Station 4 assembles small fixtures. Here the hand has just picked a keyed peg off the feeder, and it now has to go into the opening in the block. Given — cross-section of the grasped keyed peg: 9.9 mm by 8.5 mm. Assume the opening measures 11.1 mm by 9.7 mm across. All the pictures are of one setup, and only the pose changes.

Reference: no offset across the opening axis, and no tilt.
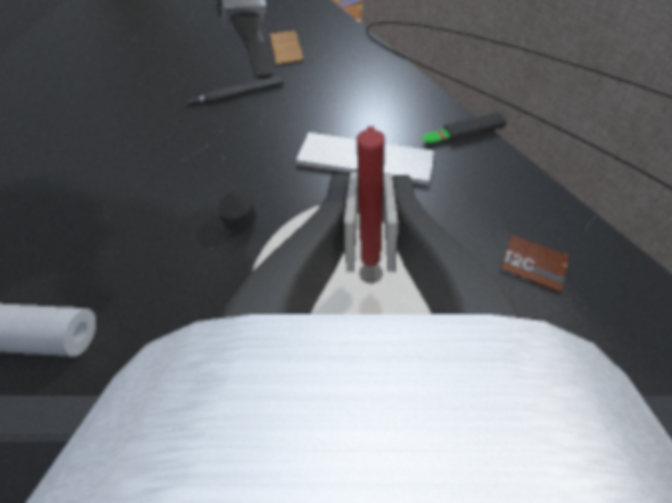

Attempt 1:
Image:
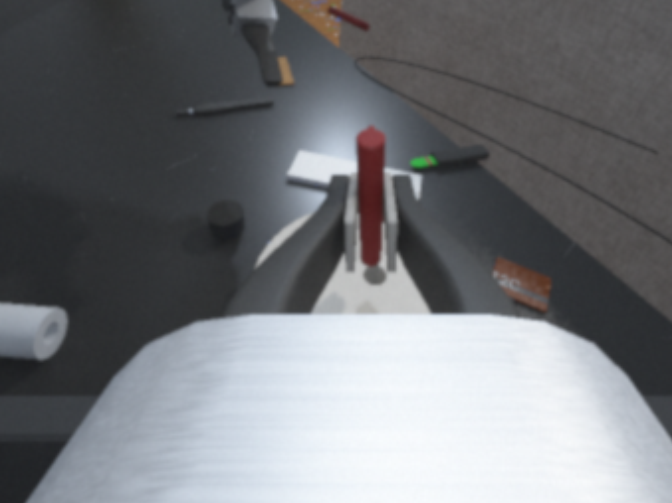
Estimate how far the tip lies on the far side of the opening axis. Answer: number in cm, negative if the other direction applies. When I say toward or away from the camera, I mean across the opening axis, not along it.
-0.2

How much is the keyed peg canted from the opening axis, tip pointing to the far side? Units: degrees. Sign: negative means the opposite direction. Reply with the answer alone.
7

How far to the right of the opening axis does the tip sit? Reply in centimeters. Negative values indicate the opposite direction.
-0.3

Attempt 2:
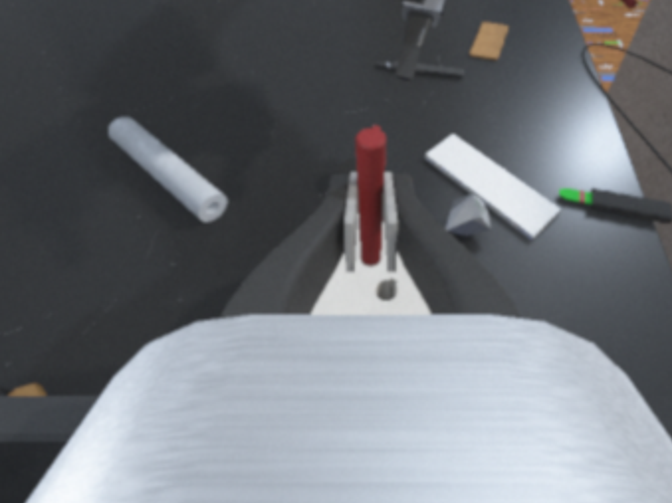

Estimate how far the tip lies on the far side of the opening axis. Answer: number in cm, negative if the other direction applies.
0.1

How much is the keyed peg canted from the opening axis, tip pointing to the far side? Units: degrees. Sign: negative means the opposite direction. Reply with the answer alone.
-4

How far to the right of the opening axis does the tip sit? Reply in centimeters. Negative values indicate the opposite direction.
-0.5

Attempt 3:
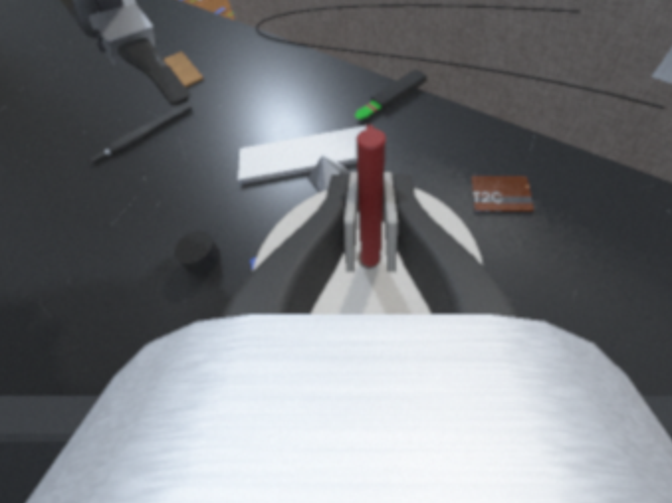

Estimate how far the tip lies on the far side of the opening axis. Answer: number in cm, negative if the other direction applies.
-0.2

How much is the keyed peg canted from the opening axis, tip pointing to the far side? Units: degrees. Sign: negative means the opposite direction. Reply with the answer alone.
-1

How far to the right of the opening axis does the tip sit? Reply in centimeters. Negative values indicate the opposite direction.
0.1

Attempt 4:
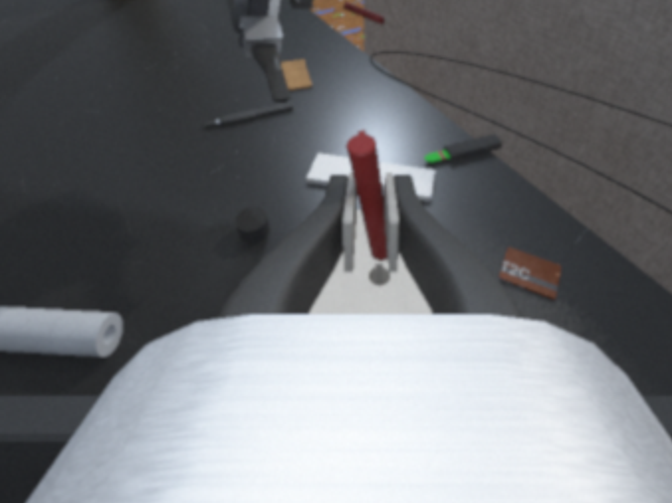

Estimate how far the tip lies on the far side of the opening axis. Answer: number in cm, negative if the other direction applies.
-0.7

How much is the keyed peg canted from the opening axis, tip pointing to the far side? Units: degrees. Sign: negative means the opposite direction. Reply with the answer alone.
8

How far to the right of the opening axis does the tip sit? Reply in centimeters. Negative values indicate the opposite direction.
0.1

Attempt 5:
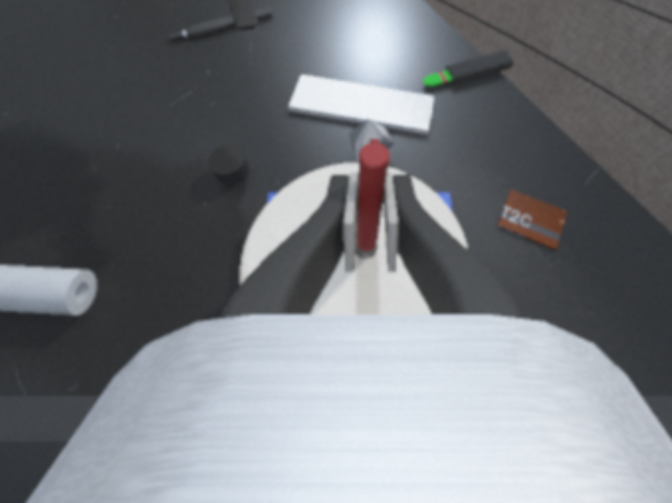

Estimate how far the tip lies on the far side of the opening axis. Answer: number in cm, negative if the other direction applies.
0.1

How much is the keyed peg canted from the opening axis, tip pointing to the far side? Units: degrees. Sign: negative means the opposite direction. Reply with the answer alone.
0

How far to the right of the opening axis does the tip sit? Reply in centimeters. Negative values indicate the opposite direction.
0.1

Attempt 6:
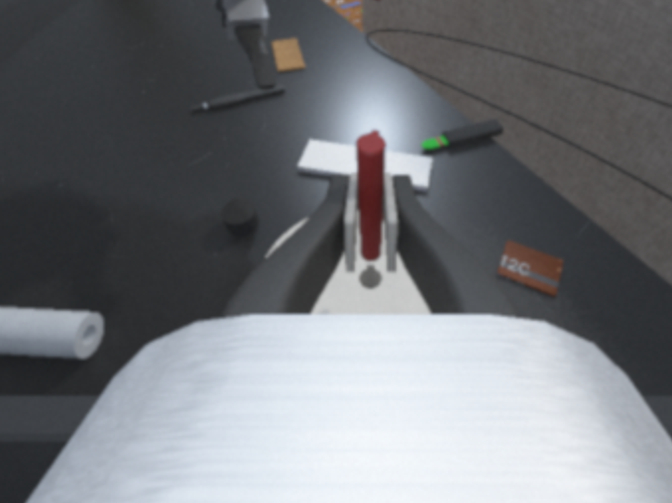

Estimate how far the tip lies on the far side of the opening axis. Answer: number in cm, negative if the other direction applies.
0.0

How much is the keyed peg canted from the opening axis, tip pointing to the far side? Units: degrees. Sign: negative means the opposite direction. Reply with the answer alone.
4

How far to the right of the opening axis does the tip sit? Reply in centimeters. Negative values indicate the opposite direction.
0.0

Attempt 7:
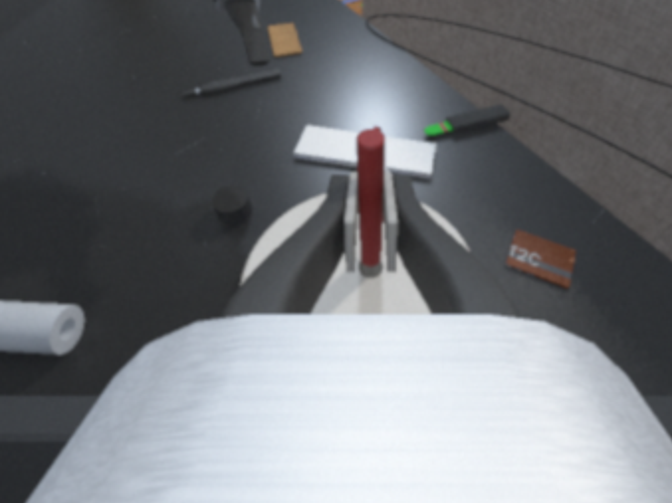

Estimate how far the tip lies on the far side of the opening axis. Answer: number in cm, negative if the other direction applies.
0.3

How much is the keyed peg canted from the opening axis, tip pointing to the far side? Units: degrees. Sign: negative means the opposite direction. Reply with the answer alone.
0

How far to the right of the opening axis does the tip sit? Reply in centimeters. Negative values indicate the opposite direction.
0.0
